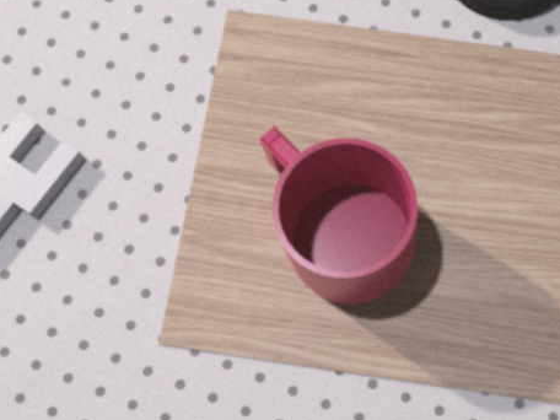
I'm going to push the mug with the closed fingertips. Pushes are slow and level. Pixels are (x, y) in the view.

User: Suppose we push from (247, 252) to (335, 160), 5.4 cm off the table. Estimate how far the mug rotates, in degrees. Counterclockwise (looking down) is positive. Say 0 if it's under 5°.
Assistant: -43
